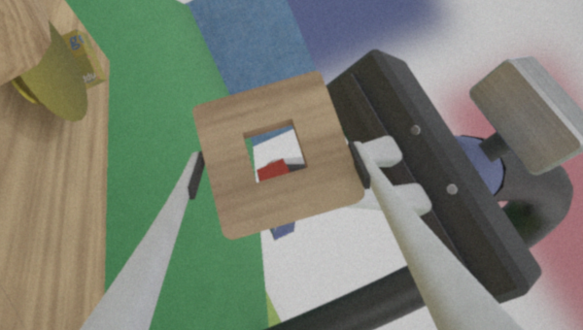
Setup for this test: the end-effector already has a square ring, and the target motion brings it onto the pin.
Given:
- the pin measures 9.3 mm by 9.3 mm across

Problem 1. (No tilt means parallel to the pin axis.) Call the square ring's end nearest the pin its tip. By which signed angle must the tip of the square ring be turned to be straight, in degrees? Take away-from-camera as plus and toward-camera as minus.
-3°

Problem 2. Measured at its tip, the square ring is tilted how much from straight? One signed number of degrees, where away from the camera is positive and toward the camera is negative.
+3°

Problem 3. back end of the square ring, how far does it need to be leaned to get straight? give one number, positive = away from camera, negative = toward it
+3°

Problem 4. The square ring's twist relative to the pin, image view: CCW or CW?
CW

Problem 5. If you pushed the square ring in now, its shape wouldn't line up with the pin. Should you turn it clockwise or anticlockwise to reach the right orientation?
Turn it anticlockwise.

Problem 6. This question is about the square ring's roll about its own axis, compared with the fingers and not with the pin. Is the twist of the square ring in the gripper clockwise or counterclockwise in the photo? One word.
counterclockwise

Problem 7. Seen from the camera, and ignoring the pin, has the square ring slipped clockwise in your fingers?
No

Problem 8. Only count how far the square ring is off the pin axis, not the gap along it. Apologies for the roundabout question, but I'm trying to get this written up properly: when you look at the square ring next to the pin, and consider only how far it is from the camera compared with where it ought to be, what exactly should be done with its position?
Move it closer to the camera

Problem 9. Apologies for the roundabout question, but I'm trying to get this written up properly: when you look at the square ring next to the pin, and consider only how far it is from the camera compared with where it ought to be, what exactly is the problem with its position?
It's too far from the camera
